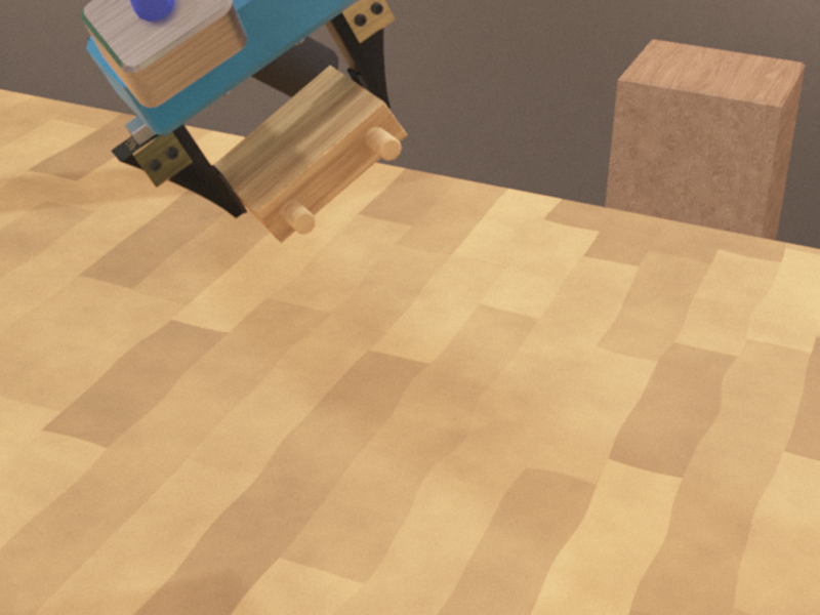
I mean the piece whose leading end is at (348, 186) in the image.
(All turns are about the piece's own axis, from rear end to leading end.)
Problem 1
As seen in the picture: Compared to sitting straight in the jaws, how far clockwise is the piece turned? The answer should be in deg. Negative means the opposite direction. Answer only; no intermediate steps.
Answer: -5.5

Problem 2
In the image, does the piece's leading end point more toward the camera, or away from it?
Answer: toward

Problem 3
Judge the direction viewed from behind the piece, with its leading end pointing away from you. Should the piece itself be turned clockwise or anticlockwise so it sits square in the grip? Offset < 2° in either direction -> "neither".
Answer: anticlockwise

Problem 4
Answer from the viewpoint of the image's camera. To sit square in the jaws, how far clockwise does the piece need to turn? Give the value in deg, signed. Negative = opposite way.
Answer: 5.5

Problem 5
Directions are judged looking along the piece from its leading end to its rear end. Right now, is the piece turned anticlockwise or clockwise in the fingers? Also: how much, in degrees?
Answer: anticlockwise, 5.5°
